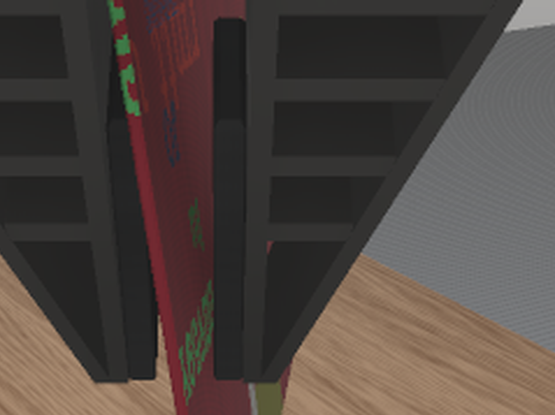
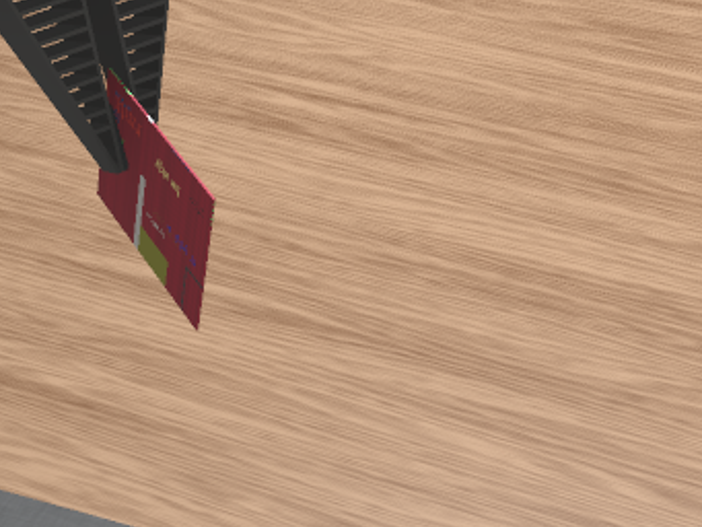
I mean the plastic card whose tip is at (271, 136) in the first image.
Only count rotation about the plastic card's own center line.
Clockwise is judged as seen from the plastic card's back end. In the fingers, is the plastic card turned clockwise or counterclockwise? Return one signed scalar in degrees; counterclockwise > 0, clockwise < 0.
+7.9
